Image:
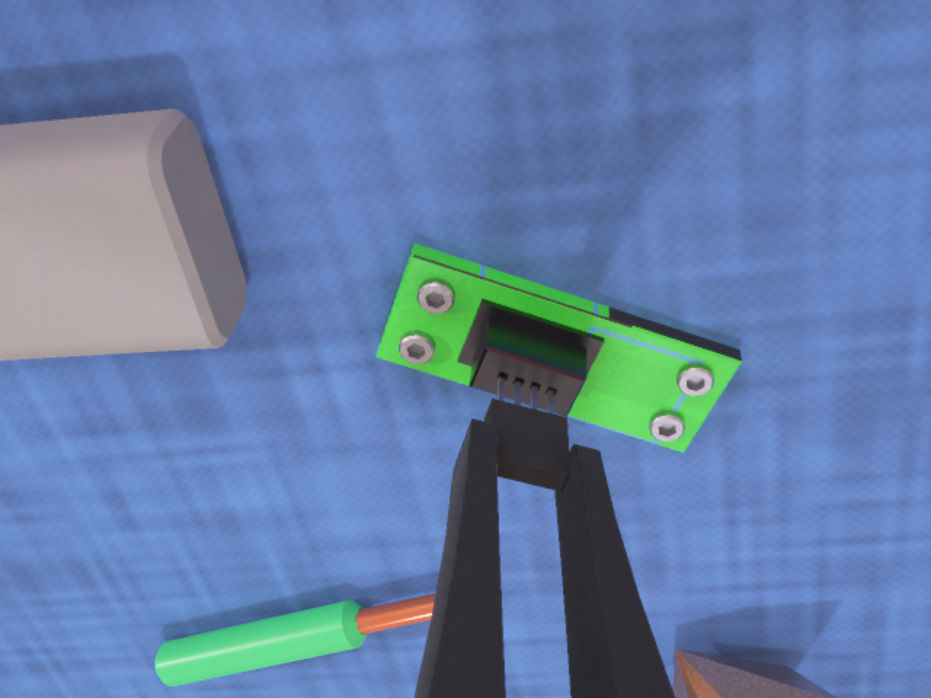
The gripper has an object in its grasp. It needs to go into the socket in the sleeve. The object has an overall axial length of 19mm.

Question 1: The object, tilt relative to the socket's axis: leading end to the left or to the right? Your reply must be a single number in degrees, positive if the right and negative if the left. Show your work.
Leading end at (525, 385)
10 mm back along its center line: (526, 430)
If it were straight, that would be at (522, 431)
The difference has a component of 3.8 px to the right
At about 7.17 px/mm, that's 3.8 / 7.17 = 0.5 mm
Its back end leans asin(0.5 / 10) = 3° that way, so its leading end points to the left
Answer: -3
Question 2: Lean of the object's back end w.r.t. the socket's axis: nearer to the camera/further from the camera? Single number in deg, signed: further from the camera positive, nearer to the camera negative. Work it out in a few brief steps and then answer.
If it were straight, the object would be seen about 39° from end-on
It's seen about 39° from end-on
Its back end leans 39 - 39 = 0°
Answer: 0
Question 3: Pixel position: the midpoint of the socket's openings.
(527, 384)
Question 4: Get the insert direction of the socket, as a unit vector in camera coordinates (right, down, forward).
[0.08, -0.60, 0.79]
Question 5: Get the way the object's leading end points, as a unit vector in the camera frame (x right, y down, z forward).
[0.03, -0.60, 0.80]
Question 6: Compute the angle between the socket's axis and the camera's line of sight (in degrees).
39
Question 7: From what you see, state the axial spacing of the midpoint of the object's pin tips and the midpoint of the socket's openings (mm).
0.4
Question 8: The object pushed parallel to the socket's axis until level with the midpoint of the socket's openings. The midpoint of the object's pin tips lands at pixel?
(525, 384)
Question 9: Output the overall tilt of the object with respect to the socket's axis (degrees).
3
